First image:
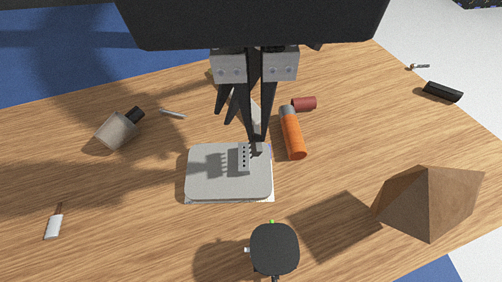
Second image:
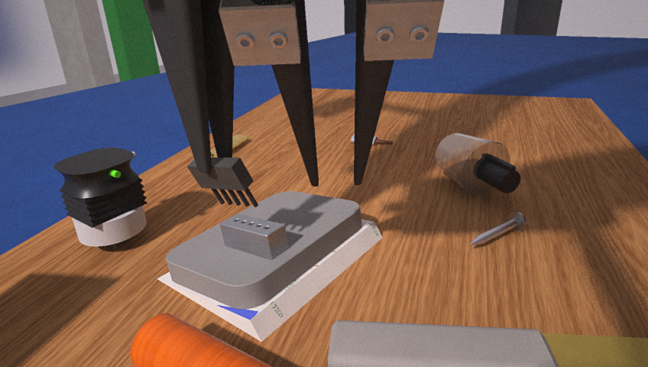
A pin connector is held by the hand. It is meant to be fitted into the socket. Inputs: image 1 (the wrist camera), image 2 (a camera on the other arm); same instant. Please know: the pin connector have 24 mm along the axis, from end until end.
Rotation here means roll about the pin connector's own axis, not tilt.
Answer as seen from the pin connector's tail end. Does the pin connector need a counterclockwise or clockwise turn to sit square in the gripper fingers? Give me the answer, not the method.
clockwise
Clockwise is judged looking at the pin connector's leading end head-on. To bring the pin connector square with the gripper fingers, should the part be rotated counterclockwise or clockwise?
counterclockwise
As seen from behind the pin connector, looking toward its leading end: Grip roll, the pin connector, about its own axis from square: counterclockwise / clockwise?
counterclockwise
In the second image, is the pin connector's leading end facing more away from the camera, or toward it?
away
